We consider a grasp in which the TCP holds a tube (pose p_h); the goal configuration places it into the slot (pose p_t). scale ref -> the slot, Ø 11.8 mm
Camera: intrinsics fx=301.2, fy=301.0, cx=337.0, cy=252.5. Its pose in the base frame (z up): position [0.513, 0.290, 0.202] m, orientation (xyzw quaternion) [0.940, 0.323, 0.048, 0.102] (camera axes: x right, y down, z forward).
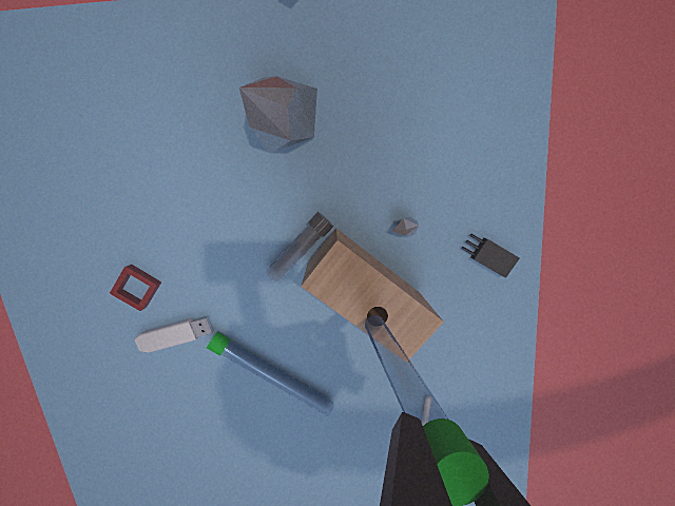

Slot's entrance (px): (377, 316)
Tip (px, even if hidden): (374, 324)
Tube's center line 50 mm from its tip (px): (397, 366)
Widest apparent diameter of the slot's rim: 21 px
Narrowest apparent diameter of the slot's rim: 19 px
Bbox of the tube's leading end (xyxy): [365, 315, 382, 332]
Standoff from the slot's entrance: 1.8 mm
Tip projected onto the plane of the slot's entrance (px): (373, 322)

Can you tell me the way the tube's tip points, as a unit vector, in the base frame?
[0.05, -0.12, -0.99]

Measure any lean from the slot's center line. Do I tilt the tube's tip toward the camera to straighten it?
Yes.

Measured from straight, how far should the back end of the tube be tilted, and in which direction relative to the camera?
6°, away from the camera

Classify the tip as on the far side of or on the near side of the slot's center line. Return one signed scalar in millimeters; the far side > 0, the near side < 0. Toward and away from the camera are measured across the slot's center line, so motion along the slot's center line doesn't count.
2.9

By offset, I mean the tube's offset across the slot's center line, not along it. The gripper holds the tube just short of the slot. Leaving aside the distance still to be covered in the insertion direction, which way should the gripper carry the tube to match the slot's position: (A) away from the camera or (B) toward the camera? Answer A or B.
B

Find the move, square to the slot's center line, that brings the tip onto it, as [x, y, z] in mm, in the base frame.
[-0.7, 4.2, 0.0]

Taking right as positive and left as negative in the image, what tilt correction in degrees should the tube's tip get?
4°

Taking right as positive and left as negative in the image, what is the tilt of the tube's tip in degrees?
-4°

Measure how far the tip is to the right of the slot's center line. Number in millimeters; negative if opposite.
-3.1

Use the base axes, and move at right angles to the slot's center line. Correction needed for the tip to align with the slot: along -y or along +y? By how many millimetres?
+y, 4.2 mm
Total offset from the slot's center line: 4.3 mm
